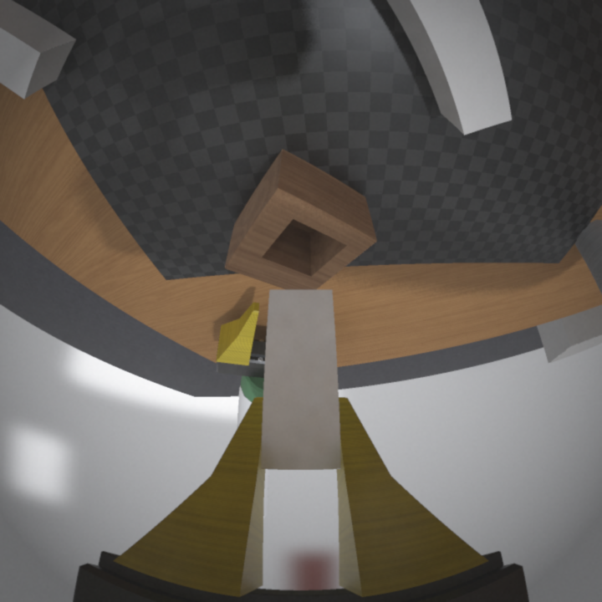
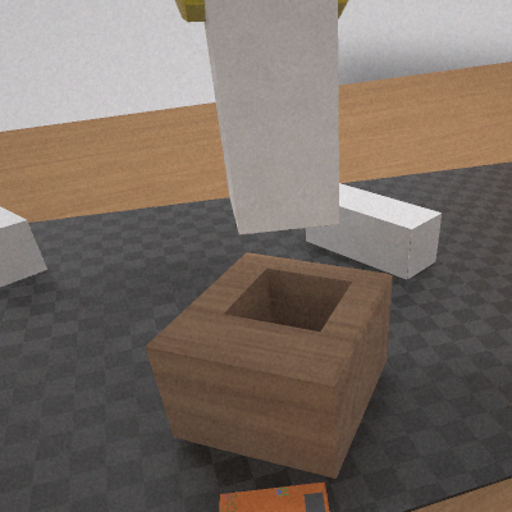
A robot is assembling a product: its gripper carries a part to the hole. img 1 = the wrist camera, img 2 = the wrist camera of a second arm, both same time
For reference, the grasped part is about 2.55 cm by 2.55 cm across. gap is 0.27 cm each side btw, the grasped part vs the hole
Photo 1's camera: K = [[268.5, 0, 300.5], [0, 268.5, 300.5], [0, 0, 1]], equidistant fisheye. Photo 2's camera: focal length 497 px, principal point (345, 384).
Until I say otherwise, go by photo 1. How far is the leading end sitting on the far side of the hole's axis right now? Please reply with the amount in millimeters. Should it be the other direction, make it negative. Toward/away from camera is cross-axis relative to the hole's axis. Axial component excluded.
4

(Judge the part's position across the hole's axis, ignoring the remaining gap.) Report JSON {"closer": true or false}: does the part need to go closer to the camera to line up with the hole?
{"closer": true}

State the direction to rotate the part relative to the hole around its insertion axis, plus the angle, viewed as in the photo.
clockwise, 33°

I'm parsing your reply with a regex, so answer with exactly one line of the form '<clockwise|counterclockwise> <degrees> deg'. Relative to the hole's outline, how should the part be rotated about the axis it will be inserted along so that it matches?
clockwise 33 deg

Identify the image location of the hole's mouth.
(303, 251)

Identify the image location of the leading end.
(300, 305)

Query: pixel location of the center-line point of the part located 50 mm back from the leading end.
(300, 419)

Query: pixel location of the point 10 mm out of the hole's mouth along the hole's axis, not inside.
(303, 266)

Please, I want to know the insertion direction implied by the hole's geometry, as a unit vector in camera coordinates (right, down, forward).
[0.00, -0.86, 0.52]

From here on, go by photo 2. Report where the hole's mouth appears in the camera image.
(291, 297)

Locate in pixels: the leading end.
(281, 211)

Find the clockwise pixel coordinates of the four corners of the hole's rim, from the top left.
(266, 268), (352, 281), (320, 331), (223, 314)

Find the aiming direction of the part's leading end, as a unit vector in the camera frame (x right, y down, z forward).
[0.00, 0.77, 0.64]

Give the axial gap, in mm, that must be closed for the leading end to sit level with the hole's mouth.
29 mm

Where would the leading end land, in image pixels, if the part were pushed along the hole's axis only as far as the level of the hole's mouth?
(289, 303)

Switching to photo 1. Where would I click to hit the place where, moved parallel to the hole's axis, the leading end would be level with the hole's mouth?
(300, 256)

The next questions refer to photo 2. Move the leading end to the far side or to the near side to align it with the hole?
far side

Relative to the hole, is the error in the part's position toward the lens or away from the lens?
Toward the lens

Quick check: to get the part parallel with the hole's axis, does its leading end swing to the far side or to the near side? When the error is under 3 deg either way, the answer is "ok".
ok
